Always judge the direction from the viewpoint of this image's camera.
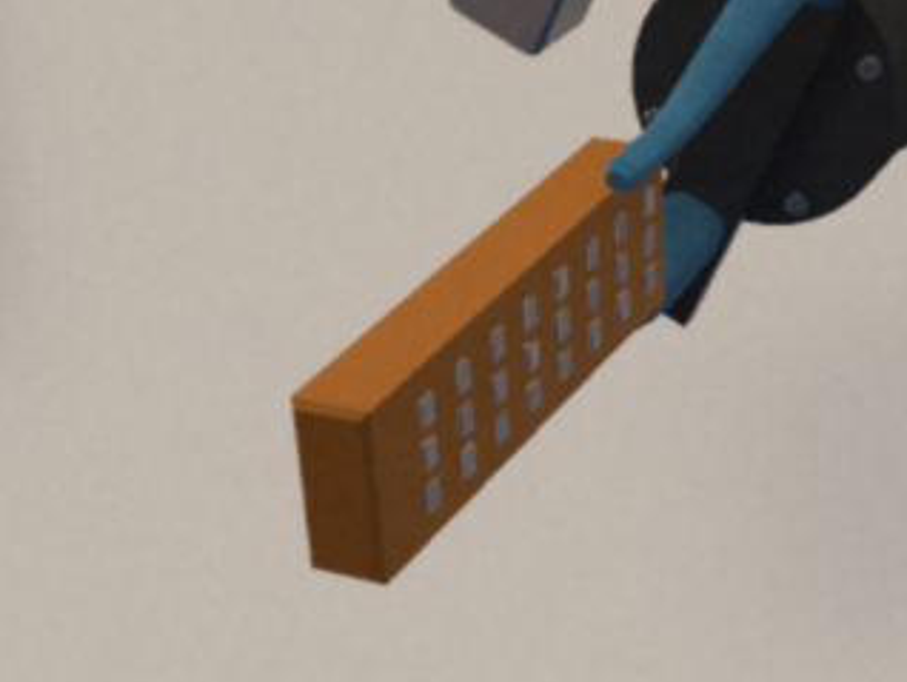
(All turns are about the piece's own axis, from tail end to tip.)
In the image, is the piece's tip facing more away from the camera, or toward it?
Toward
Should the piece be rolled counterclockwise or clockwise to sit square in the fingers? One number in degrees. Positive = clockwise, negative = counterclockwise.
25
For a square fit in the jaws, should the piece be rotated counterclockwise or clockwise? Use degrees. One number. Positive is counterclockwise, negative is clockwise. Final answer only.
-25
